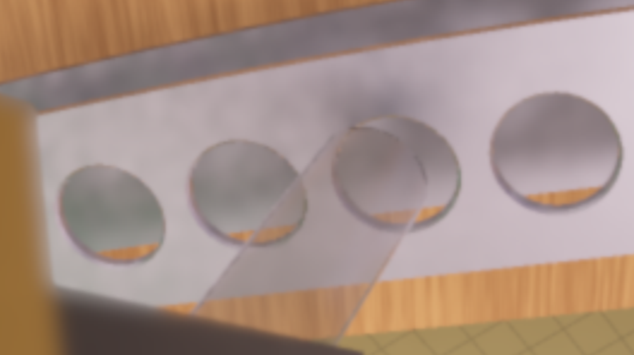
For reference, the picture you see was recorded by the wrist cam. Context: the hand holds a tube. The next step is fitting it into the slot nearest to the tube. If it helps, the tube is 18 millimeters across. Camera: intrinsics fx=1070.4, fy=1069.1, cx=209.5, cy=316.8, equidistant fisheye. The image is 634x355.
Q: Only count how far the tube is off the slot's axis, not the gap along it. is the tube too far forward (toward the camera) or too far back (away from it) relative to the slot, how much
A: too far forward, 5.6 mm
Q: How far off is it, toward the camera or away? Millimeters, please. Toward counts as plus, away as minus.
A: +5.6 mm
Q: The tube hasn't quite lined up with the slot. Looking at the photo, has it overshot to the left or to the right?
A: It has overshot to the left.
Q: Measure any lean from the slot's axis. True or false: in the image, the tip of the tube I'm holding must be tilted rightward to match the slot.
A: False
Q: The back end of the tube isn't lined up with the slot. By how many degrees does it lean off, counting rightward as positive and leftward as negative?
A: -11°
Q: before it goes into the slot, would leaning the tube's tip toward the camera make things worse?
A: yes
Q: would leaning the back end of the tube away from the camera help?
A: no
